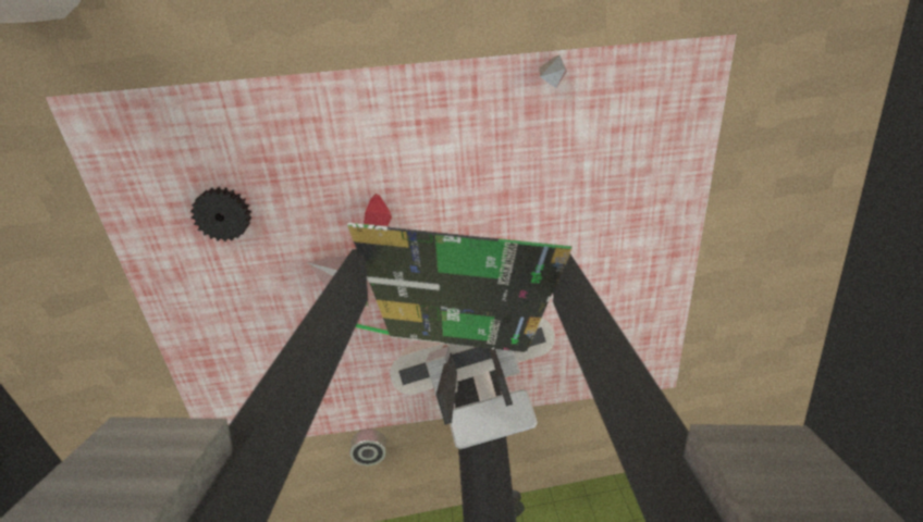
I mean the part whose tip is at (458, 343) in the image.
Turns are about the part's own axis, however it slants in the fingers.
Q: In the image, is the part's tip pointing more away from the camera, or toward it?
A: away
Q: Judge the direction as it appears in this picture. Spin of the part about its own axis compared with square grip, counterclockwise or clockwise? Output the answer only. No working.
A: clockwise
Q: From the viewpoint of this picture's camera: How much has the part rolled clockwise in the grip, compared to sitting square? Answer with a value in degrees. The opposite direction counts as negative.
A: 6
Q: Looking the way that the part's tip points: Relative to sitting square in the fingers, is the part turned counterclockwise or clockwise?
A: clockwise
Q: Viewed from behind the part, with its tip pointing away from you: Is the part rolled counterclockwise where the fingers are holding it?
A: no
